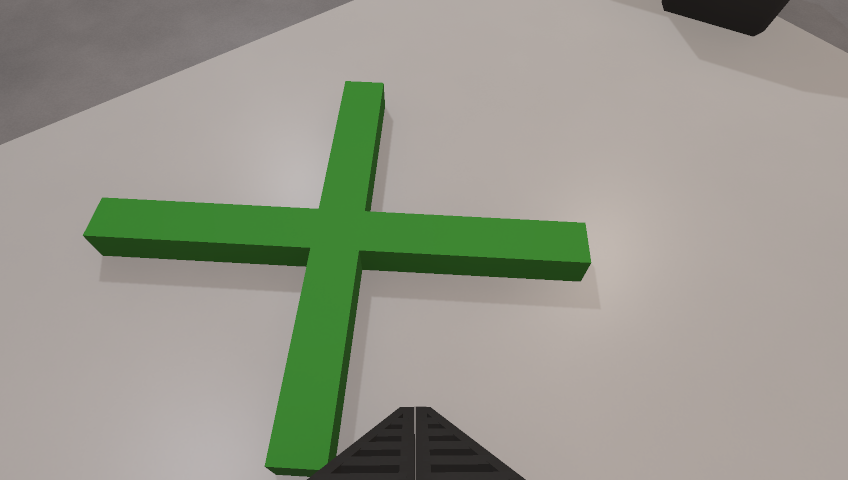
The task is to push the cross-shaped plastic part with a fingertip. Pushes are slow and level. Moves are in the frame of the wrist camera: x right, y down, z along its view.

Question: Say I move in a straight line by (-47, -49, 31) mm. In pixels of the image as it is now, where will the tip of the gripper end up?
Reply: (276, 245)

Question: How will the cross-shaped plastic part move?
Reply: It slides, and turns clockwise by about 30° (seen from above).
